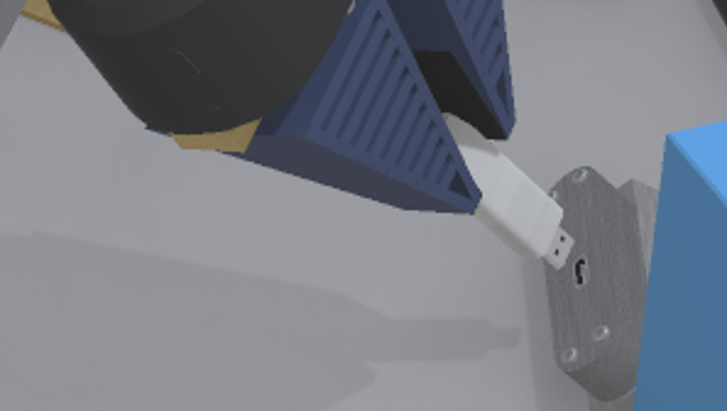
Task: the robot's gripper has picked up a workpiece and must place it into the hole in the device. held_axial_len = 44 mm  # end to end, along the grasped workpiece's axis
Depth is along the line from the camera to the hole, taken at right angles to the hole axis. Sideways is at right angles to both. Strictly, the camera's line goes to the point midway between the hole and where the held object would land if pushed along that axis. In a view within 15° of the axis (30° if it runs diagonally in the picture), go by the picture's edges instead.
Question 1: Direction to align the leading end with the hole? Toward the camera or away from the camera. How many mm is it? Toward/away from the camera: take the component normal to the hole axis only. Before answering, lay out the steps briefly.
Leading end at (565, 254), hole at (580, 271)
Gap along the axis ≈ 7.4 mm
Pushed straight in, it lands at (587, 273)
Its miss has a component of 6.5 px toward the camera
Scale that way ≈ 2.35 px/mm
Offset = 6.5 / 2.35 = 2.8 mm
Answer: away, 2.8 mm
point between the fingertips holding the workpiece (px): (459, 165)
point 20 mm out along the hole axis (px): (520, 220)
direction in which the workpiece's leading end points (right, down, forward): [0.65, 0.56, 0.52]
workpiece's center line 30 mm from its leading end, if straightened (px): (473, 175)
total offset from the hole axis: 2.9 mm
